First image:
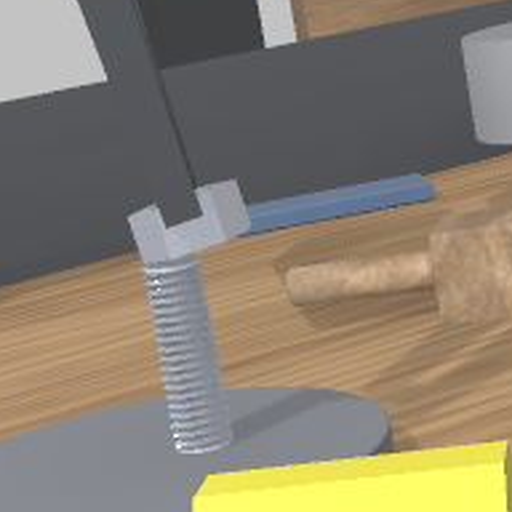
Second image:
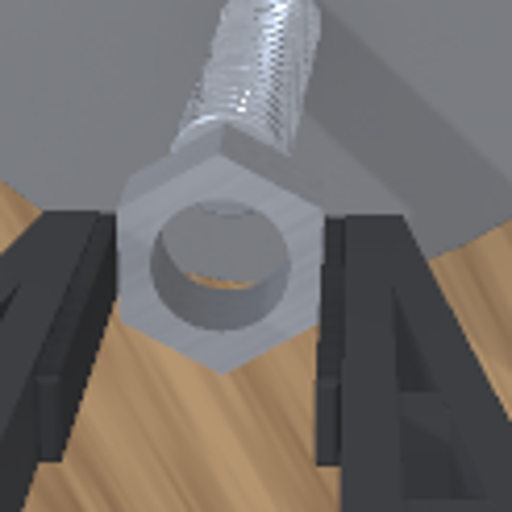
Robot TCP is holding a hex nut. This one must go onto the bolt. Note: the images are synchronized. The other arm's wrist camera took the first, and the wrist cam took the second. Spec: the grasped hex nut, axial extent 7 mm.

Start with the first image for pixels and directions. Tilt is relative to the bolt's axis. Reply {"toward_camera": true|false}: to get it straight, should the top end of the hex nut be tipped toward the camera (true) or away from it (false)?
{"toward_camera": true}

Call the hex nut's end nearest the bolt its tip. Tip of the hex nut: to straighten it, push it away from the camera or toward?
Away

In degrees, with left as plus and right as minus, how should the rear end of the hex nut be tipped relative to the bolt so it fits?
-9°

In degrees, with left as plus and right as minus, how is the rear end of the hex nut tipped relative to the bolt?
+9°

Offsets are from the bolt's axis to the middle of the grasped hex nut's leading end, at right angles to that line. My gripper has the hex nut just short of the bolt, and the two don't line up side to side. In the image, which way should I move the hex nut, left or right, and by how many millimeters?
Left, 3.8 mm

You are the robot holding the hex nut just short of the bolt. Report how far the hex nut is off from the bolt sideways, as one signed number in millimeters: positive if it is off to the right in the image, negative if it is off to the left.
+3.8 mm

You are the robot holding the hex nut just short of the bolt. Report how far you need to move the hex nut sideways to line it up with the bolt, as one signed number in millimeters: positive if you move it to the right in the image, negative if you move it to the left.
-3.8 mm
